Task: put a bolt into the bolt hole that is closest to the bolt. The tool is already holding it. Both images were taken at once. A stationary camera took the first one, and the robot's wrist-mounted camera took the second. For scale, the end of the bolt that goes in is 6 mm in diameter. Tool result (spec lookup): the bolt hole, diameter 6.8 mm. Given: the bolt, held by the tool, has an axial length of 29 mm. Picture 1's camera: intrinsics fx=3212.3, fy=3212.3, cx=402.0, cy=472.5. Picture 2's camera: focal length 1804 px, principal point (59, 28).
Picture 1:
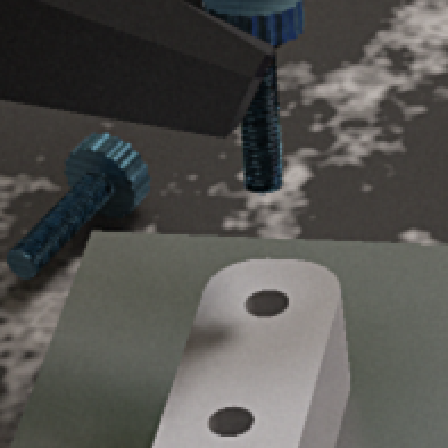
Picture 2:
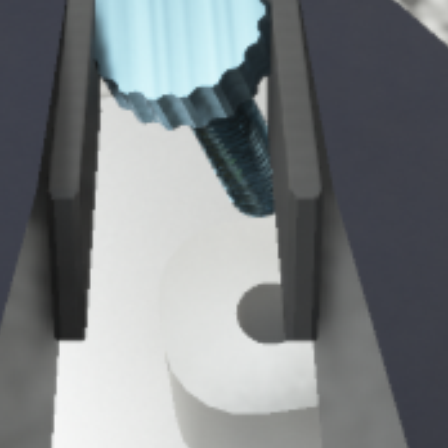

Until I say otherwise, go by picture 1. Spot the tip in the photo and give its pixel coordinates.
(263, 186)
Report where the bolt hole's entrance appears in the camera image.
(266, 303)
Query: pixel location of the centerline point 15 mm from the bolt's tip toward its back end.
(258, 91)
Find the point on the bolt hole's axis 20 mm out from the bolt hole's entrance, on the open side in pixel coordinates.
(253, 197)
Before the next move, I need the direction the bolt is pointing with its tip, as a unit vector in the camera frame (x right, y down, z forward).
[0.03, 0.87, 0.49]
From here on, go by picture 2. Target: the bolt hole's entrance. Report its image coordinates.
(270, 313)
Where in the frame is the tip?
(262, 190)
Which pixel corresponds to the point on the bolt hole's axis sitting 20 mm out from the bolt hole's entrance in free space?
(266, 218)
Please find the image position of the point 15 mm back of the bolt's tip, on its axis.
(220, 109)
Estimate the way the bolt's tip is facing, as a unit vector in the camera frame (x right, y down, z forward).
[0.32, 0.52, 0.79]
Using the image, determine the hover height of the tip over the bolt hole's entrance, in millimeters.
22.1
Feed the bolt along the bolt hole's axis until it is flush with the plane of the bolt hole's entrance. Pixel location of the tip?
(267, 297)
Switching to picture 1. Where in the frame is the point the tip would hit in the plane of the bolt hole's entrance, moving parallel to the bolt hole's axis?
(278, 304)
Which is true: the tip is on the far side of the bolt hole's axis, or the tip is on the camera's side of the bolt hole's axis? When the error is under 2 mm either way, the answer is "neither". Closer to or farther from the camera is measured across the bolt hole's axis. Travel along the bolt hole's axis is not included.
neither
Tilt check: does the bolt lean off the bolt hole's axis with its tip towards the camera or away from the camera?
Towards
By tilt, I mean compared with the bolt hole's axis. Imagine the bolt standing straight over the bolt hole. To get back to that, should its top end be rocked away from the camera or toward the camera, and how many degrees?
Toward the camera, 11 degrees.
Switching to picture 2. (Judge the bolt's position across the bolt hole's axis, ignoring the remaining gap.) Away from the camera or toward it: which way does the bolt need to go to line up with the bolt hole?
toward
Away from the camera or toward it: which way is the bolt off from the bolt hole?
away
